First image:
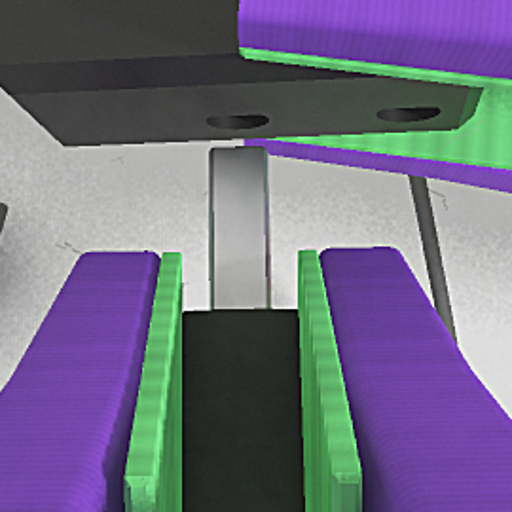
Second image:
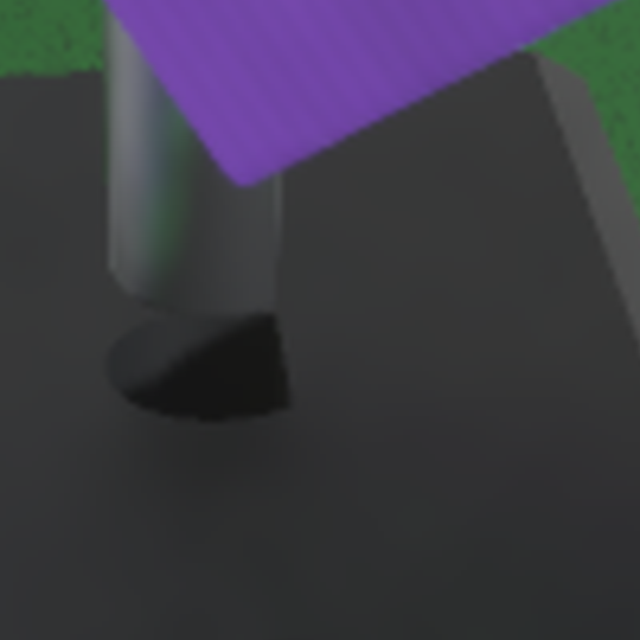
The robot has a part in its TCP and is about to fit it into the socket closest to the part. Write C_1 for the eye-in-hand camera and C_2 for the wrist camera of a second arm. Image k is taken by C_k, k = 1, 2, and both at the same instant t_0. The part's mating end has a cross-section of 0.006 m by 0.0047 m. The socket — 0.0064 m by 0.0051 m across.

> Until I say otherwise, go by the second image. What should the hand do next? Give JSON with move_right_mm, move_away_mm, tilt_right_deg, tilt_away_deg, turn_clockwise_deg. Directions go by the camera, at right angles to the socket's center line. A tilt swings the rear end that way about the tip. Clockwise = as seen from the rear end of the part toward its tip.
{"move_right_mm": 0.0, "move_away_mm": 0.0, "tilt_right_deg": 0, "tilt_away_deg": 0, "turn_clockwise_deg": -6}
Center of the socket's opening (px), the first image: [237, 121]
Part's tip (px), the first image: [238, 150]
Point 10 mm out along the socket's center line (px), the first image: [239, 219]
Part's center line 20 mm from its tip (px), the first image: [241, 357]
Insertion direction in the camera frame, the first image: [-0.02, -0.95, 0.31]
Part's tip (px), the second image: [216, 268]
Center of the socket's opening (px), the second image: [217, 363]
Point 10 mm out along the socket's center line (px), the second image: [211, 42]
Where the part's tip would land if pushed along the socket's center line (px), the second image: [218, 363]
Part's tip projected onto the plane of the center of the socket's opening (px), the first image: [237, 120]
